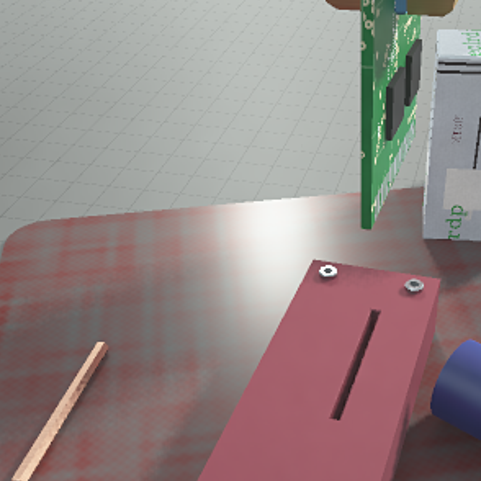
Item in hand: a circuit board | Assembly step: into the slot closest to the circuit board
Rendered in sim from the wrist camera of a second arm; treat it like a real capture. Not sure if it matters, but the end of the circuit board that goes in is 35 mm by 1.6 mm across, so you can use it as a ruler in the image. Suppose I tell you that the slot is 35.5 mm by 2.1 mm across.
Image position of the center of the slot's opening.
x=356, y=360
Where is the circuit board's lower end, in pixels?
x=390, y=179
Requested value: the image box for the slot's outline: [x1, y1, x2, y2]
[329, 309, 380, 419]
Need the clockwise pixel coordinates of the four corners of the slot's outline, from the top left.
x=371, y=309, x=380, y=311, x=339, y=419, x=329, y=417
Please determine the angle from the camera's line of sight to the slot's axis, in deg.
48
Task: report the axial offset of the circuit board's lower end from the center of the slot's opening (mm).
43.4
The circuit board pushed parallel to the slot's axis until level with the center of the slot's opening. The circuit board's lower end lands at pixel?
x=382, y=372
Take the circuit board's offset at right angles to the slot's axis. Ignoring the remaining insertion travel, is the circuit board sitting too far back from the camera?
No.
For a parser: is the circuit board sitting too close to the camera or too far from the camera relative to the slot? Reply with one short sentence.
It is too close to the camera.
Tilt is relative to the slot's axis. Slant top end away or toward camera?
toward
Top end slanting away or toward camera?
away
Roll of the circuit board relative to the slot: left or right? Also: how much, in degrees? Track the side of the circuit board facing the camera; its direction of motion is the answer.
1° right
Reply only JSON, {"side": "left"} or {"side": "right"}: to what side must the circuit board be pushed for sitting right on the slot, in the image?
{"side": "left"}
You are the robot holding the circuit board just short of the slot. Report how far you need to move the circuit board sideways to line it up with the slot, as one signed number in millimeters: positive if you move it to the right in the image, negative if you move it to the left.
-5.5 mm
